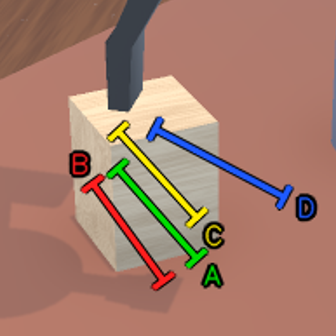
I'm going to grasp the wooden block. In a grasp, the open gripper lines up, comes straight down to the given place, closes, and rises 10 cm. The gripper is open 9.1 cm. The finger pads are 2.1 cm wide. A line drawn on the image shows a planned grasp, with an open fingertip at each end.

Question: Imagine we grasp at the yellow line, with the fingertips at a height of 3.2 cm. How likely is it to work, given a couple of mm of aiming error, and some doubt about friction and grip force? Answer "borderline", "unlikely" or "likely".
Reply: likely
